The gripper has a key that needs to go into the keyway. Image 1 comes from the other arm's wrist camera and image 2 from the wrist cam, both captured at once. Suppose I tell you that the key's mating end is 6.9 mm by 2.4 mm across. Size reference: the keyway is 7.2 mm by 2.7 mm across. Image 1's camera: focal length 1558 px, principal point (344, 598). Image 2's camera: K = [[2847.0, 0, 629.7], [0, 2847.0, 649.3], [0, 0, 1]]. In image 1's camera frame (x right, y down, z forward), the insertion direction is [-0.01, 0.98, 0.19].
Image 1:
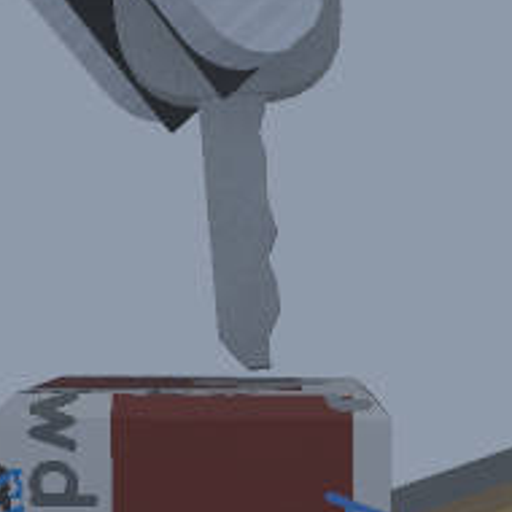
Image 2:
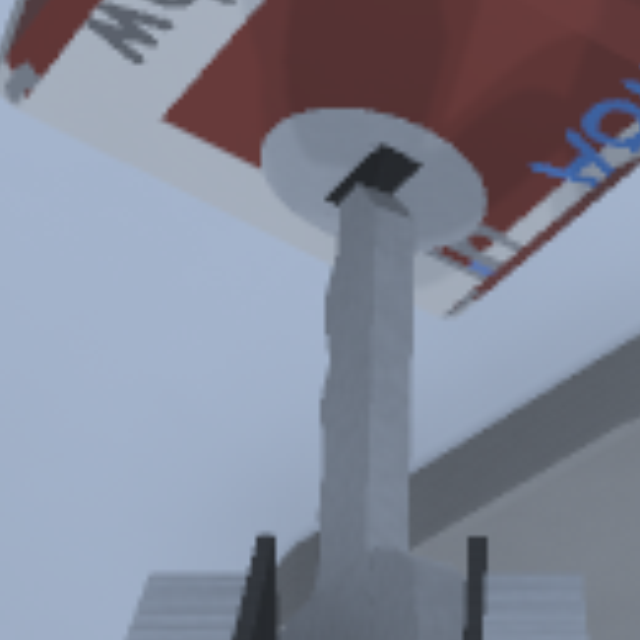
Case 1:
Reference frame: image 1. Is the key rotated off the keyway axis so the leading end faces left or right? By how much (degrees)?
right, 5 degrees
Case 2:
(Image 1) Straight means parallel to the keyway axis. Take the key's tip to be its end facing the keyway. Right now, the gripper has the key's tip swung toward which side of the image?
Right
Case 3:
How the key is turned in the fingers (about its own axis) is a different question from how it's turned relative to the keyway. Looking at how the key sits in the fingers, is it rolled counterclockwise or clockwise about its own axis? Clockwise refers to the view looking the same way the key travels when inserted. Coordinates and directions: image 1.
clockwise
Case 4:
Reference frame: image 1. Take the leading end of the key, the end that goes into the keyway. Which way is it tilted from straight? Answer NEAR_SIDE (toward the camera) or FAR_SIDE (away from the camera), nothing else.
NEAR_SIDE
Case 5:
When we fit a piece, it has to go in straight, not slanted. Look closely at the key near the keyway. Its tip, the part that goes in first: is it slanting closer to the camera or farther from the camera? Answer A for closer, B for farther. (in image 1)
A
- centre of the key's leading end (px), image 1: (258, 368)
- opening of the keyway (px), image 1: (259, 382)
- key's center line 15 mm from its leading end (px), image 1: (245, 204)
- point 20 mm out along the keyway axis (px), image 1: (259, 157)
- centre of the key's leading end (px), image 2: (368, 199)
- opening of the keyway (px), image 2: (373, 181)
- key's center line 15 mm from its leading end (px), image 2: (360, 432)
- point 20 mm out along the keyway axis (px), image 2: (290, 486)
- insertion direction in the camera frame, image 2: [0.18, -0.87, 0.45]
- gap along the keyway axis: 1.3 mm
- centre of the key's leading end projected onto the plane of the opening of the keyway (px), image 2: (373, 180)
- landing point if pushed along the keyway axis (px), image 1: (258, 382)
